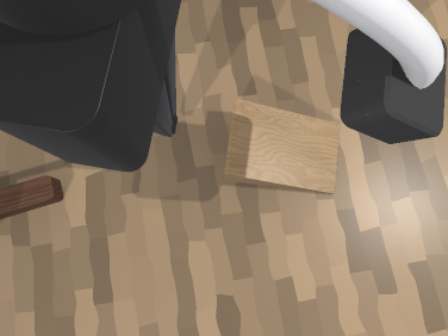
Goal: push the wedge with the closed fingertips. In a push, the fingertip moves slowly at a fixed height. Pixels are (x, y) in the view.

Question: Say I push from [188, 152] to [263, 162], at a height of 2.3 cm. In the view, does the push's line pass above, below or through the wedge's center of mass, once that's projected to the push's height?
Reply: Below it

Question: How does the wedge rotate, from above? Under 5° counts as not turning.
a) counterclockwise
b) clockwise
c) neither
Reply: a
